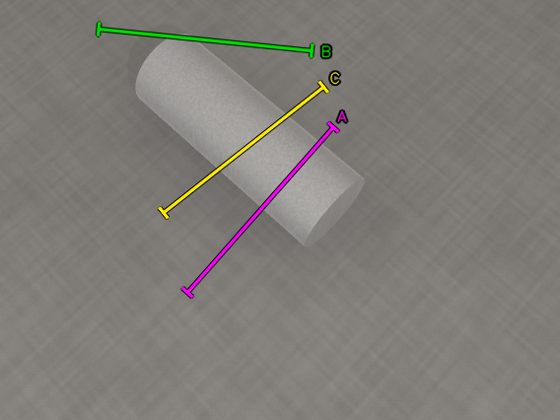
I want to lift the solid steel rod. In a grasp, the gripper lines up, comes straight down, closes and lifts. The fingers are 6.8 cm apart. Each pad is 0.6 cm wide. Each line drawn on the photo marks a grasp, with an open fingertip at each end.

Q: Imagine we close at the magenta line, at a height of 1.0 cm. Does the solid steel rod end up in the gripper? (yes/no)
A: yes
